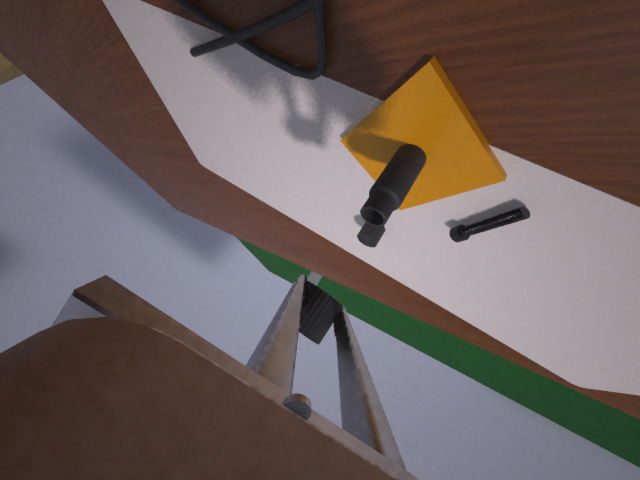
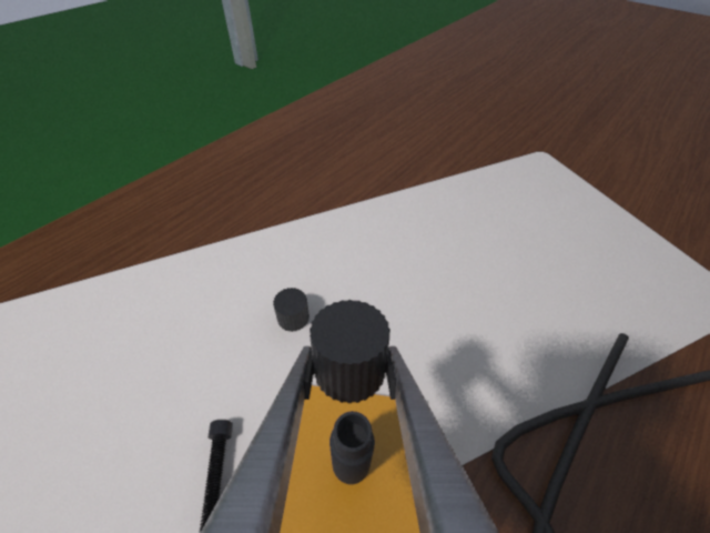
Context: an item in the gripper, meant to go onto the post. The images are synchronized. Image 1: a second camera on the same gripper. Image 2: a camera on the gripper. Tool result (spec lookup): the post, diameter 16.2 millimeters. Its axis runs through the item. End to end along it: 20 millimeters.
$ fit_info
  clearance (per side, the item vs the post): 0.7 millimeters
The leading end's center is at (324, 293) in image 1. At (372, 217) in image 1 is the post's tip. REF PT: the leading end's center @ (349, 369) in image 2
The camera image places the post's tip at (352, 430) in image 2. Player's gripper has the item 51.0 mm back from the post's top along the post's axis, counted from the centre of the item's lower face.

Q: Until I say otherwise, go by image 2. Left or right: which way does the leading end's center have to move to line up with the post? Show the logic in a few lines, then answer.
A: Leading end at (349, 369), post at (352, 430)
Gap along the axis ≈ 51.0 mm
Pushed straight on, it lands at (348, 422)
Its miss has a component of 3.9 px left
Scale that way ≈ 2.4 px/mm
Offset = 3.9 / 2.4 = 1.6 mm
=> Right
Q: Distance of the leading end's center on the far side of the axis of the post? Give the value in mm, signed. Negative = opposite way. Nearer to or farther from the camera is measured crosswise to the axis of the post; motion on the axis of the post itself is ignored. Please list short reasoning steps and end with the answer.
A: Image 2: leading end at (349, 369), post at (352, 430)
Image 1: leading end at (324, 293), post at (372, 217)
Let g be the gap along the axis, d the offset away from image 2's camera, and s the offset to the right in image 2
s ≈ -1.6 mm
In image 2 it looks 17.3 mm out along the axis: 0.28 g + 0.96 d + 0.02 s = 17.3
In image 1 it looks 44.2 mm out along the axis: 0.83 g + 0.52 d - 0.2 s = 44.2
Solving: g = 50.8 mm, d = 3.2 mm
=> +3.2
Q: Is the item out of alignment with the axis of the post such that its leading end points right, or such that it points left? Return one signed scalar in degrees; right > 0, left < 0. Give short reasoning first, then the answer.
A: Leading end at (349, 369)
20 mm back along its center line: (349, 330)
If it were straight, that would be at (350, 338)
The difference has a component of 0.9 px left
At about 3.63 px/mm, that's 0.9 / 3.63 = 0.2 mm
Its tail end leans asin(0.2 / 20) = 1° that way, so its leading end points right
=> +1
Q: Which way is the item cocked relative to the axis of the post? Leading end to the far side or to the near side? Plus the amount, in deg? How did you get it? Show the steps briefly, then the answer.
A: If it were straight, the item would be seen about 25° from end-on
It's seen about 32° from end-on
Its tail end leans 32 - 25 = 7° to the far side, so its leading end points to the near side
=> Near side, 7°
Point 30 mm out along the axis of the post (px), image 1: (346, 258)
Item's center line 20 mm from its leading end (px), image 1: (300, 328)
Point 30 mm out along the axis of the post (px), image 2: (353, 404)
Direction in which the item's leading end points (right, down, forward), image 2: [0.00, 0.74, 0.67]
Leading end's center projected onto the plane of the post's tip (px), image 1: (371, 220)
